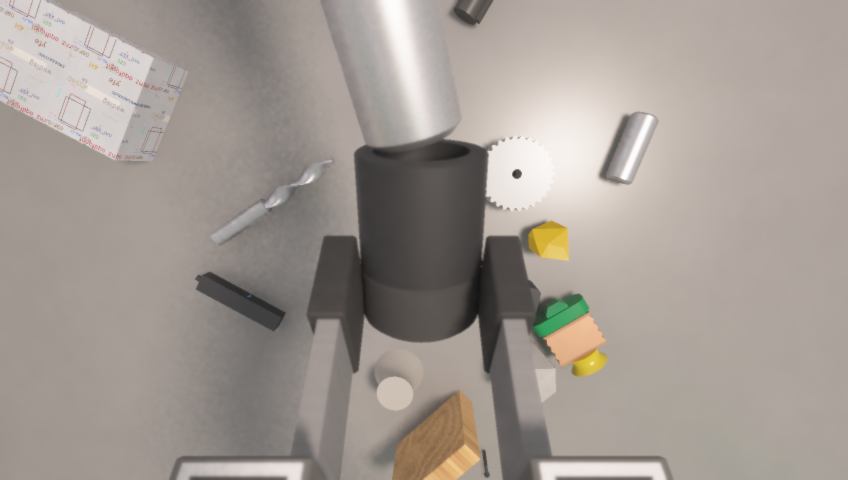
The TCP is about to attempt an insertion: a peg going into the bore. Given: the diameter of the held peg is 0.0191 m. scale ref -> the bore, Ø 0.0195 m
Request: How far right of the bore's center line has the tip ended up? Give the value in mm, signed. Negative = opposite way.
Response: -1.2

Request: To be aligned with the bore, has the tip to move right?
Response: Yes

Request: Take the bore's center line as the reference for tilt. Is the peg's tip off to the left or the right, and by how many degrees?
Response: The right, 14°

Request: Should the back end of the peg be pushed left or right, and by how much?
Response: Right, 14°

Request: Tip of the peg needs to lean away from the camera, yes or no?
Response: No

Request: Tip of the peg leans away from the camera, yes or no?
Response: Yes

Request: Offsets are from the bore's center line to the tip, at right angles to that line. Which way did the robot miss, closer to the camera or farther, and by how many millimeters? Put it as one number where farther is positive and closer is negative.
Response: -1.8 mm

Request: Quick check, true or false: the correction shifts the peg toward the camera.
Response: False

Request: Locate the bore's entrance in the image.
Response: [421, 150]

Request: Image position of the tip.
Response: [415, 136]

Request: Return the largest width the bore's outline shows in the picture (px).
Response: 98

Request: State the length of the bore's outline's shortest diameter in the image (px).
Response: 21

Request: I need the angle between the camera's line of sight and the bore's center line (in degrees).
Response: 78

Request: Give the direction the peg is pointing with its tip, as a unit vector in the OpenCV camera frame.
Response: [0.24, 0.85, 0.47]

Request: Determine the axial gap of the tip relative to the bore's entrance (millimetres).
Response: 2.9

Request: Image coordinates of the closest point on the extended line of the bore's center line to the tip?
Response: [421, 135]

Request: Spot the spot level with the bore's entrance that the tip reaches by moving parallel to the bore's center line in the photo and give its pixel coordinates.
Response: [415, 152]

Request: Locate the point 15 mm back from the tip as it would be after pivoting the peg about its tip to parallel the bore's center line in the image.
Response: [414, 51]
